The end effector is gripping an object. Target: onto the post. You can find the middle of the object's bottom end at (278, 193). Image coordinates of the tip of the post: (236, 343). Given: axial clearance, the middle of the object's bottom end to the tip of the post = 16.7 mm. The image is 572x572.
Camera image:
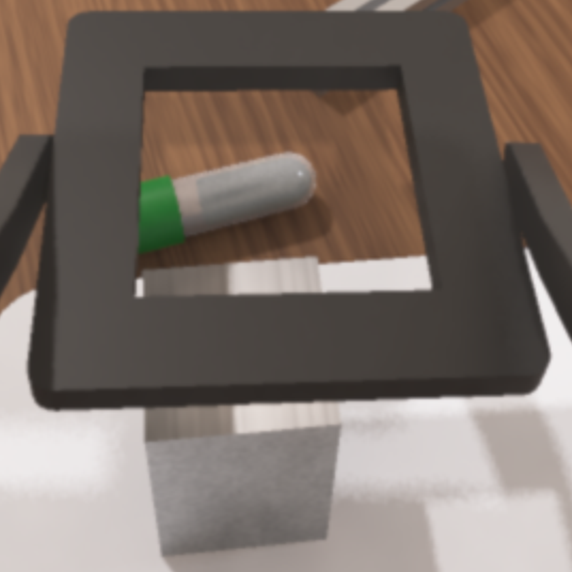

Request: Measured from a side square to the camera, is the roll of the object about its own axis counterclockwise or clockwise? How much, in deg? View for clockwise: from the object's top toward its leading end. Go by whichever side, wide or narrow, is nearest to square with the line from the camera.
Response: counterclockwise, 7°
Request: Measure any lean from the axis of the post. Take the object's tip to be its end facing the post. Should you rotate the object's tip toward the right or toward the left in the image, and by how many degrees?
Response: Toward the right, 2°
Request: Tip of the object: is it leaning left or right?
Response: Left.
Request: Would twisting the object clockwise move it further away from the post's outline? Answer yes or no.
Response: Yes
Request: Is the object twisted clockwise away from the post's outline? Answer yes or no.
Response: Yes
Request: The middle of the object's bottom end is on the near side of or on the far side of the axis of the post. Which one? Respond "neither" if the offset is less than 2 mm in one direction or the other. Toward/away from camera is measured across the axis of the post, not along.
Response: far side
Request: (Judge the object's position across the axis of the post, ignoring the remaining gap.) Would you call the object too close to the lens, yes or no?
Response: No
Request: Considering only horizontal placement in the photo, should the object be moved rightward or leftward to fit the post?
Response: It should be moved leftward.
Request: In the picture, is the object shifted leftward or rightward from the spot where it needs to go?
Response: It's shifted rightward.
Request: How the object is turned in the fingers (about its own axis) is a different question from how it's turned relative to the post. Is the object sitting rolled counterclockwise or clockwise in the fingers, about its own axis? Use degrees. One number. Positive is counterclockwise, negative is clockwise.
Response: +4
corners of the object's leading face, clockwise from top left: (71, 36), (458, 35), (546, 396), (28, 413)
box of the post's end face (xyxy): [142, 256, 341, 442]
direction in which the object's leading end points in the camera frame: [-0.06, 0.72, 0.69]
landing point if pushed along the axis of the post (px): (276, 277)
